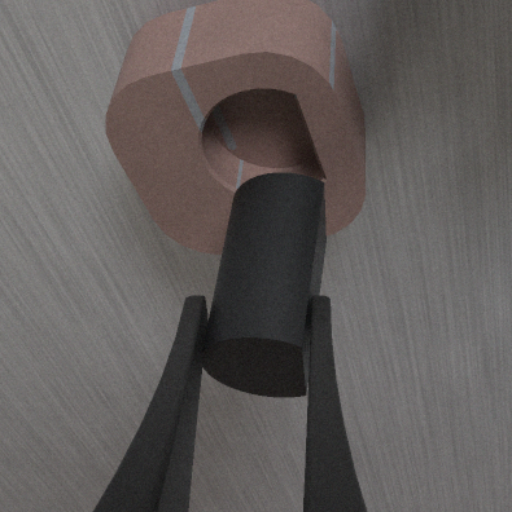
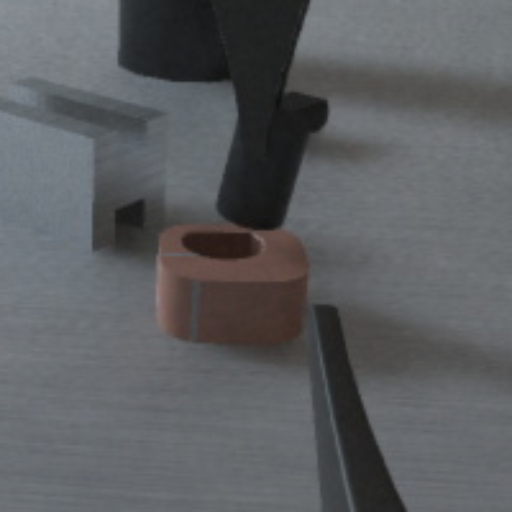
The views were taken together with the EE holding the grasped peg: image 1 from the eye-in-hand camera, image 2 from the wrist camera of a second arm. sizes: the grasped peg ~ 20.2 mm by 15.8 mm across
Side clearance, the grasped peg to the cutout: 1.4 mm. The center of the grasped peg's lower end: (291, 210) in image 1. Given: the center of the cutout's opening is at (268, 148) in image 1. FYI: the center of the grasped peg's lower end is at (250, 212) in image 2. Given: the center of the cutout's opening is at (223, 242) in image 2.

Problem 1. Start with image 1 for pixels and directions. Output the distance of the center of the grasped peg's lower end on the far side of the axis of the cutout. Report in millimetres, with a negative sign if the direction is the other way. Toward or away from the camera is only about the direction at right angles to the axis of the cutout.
+5.9
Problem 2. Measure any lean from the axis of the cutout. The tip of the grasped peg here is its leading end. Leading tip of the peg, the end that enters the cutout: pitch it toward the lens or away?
Away
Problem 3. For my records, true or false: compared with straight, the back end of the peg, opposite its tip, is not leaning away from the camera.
False
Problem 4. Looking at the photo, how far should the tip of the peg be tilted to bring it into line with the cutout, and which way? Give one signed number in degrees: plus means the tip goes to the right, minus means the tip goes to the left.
-3°
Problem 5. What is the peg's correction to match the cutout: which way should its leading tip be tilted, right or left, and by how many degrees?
Left, 3 degrees
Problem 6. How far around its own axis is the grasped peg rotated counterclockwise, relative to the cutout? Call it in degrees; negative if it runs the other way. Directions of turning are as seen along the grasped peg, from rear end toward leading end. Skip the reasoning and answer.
-15
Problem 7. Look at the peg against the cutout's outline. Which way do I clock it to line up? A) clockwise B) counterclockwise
B
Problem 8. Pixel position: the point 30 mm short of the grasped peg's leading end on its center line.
(266, 368)
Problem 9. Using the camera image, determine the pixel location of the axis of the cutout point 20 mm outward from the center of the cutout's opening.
(259, 229)
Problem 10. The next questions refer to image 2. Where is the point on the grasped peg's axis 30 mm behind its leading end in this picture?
(276, 116)
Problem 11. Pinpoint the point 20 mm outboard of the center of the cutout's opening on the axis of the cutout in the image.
(227, 176)
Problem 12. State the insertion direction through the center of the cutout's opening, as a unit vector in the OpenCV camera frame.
[-0.04, 0.89, 0.46]
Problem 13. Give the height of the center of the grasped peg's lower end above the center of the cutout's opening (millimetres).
8.5 mm
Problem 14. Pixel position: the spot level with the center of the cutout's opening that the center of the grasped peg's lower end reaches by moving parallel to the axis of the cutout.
(247, 240)
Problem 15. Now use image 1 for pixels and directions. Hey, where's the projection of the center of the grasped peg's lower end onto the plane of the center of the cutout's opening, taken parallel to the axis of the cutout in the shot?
(294, 178)
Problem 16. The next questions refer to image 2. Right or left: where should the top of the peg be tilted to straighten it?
left
